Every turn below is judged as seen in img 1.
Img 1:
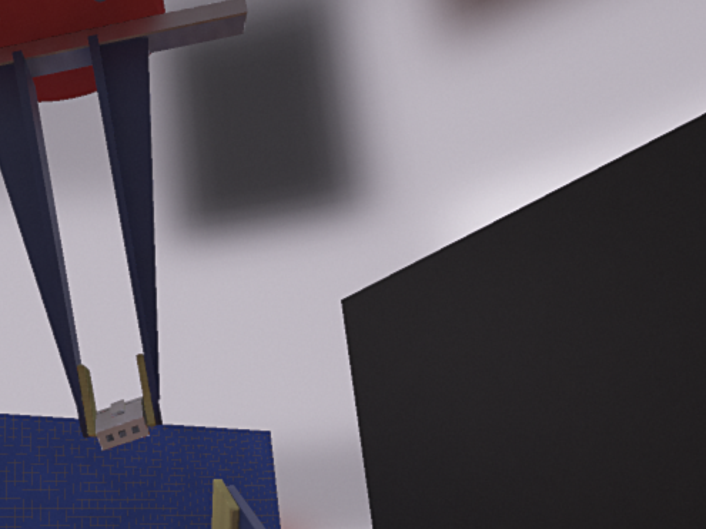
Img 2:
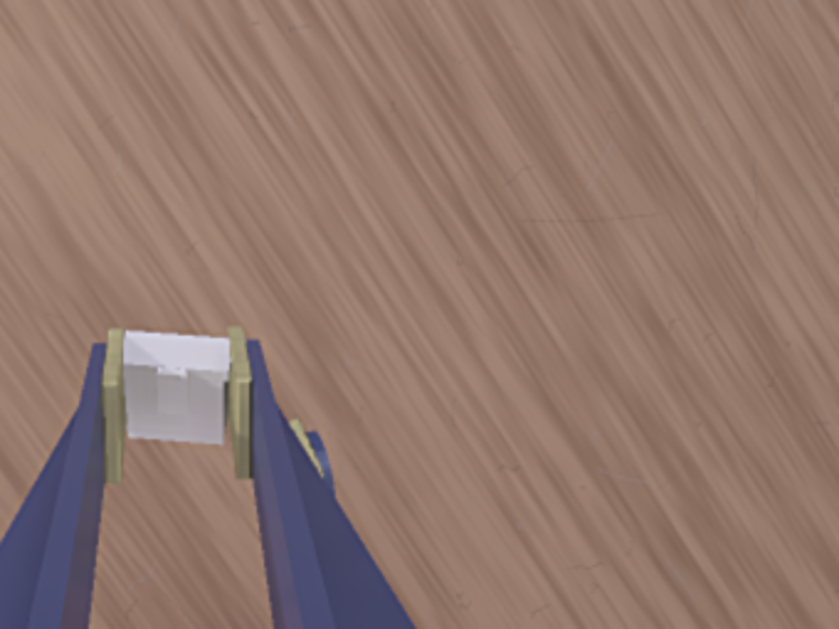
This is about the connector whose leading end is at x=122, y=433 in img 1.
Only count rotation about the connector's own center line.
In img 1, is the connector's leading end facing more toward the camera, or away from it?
Toward
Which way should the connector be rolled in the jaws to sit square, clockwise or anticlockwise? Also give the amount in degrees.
9° clockwise
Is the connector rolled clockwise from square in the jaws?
No
